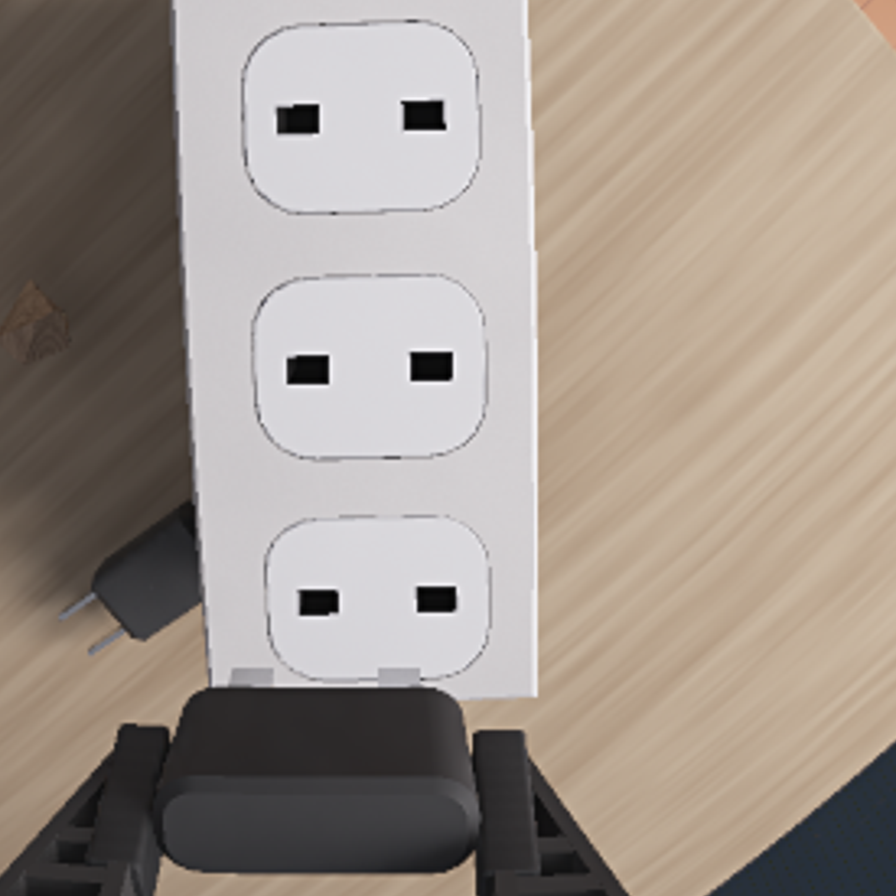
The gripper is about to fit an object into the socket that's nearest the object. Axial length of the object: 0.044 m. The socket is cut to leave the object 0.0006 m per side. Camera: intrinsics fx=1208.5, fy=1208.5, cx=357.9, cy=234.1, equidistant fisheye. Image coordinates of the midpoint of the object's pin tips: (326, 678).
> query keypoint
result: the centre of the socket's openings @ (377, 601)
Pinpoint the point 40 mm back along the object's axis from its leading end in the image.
(316, 815)

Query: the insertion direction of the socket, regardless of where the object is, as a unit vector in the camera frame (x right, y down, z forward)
[0.03, -0.08, 1.00]

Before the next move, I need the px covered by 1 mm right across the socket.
5.4

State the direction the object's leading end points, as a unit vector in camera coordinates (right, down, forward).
[0.01, -0.08, 1.00]

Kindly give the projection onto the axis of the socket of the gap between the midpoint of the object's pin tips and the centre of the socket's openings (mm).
42.0 mm

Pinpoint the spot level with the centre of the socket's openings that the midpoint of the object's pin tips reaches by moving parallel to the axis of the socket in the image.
(338, 581)

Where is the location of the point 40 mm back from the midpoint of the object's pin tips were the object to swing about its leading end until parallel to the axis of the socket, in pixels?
(307, 815)

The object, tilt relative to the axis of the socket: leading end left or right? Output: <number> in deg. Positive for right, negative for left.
-1

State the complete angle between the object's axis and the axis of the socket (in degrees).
1 degree
